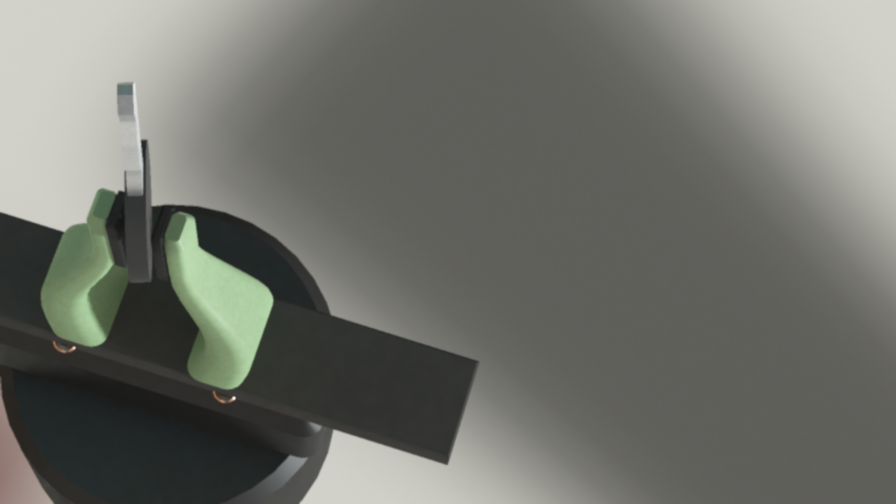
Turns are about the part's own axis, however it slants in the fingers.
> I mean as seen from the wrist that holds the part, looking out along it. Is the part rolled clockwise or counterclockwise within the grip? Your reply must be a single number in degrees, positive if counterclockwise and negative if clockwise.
-20

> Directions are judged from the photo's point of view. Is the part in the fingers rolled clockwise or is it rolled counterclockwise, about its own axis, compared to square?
counterclockwise
